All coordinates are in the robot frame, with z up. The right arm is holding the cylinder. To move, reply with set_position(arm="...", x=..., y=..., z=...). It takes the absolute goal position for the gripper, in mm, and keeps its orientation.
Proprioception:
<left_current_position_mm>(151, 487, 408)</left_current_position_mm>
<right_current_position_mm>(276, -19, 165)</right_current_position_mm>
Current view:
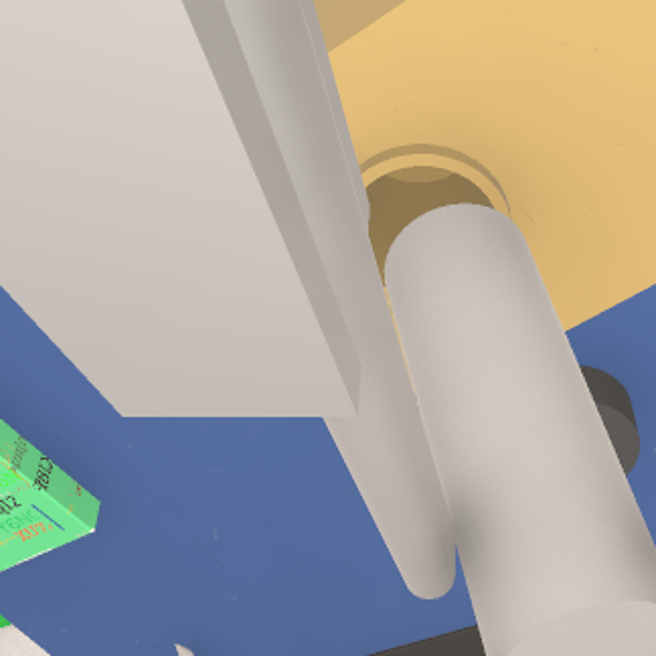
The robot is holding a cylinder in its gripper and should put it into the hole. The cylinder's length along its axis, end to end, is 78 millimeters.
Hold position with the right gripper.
set_position(arm="right", x=276, y=-19, z=165)
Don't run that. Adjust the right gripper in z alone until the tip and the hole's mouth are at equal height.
set_position(arm="right", x=276, y=-19, z=155)
